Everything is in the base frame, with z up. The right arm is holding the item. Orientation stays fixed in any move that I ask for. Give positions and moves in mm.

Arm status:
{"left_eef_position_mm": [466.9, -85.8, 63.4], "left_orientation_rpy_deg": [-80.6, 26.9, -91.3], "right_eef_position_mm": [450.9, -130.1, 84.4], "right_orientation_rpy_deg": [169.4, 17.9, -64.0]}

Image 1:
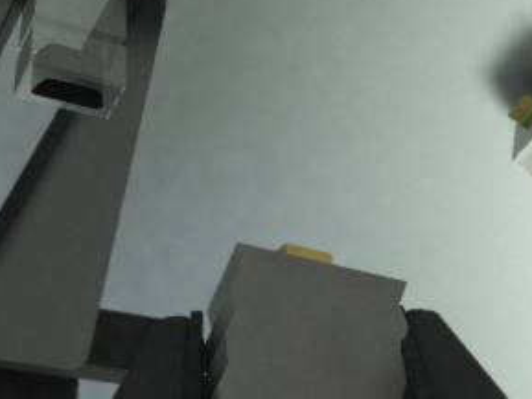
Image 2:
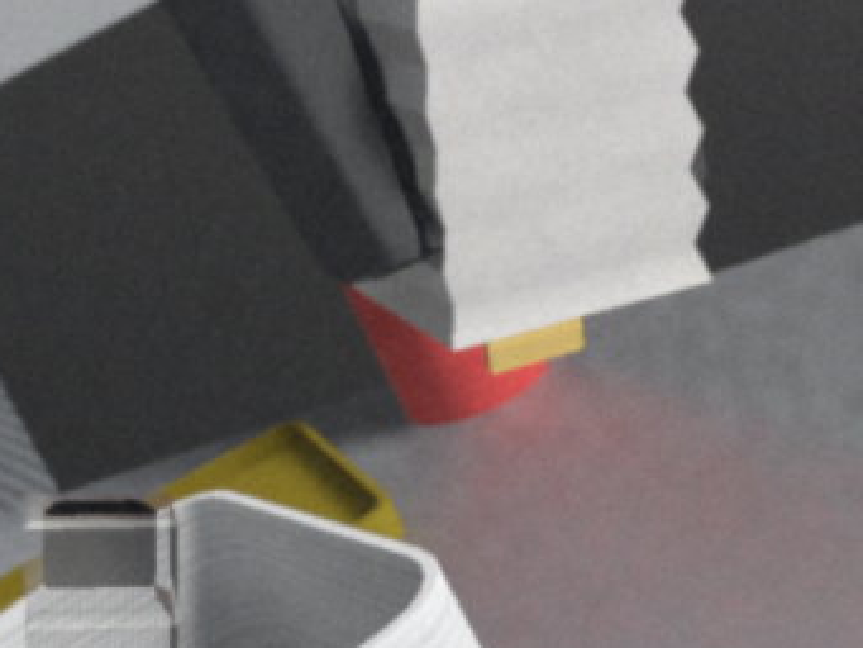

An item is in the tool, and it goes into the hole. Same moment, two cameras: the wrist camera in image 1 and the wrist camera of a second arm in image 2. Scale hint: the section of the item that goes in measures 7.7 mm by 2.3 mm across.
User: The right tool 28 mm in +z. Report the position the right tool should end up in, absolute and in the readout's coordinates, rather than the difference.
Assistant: [450.9, -130.1, 112.4]
